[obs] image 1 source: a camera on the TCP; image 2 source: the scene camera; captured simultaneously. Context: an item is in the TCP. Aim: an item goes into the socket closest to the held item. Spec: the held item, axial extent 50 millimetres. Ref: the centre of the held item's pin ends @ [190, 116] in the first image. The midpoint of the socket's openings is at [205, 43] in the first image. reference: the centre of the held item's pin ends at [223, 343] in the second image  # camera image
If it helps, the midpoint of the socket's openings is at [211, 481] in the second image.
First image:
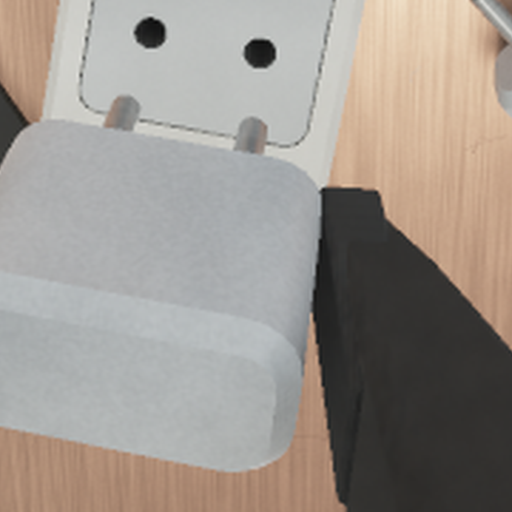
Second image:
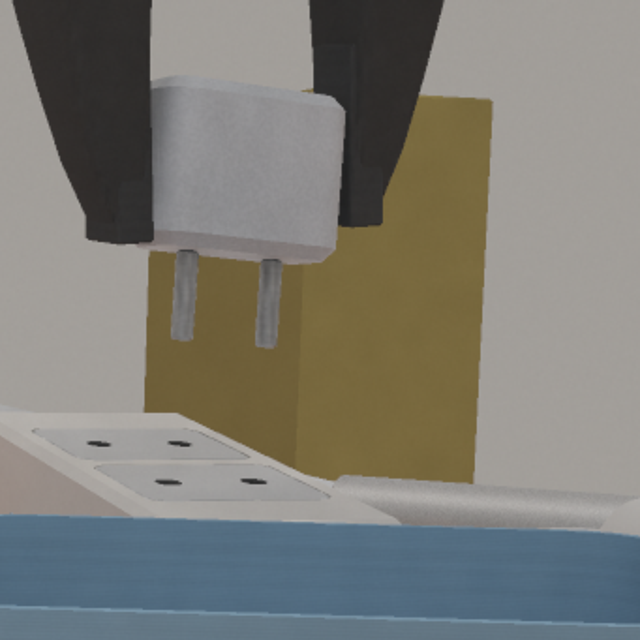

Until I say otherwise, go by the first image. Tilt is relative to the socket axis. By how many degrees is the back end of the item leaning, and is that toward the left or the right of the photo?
3.2°, toward the left.
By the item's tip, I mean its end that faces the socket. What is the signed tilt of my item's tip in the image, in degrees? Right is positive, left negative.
3.2°
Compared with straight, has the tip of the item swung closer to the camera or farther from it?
closer
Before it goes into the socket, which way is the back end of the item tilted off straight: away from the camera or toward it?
The back end is tilted 10.3° away from the camera.
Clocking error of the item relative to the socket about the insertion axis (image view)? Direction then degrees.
CCW 2.8 deg
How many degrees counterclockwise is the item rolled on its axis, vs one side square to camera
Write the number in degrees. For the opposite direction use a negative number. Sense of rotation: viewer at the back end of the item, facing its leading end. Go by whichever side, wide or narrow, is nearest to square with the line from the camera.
+9.2
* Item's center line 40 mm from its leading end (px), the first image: [126, 321]
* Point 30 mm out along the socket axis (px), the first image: [188, 122]
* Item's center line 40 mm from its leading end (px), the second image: [238, 139]
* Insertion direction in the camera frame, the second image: [-0.08, 0.97, 0.25]
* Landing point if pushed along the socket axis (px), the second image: [211, 481]
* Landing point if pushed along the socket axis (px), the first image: [205, 43]
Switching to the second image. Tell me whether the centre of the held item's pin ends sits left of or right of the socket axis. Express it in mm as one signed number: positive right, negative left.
-0.1
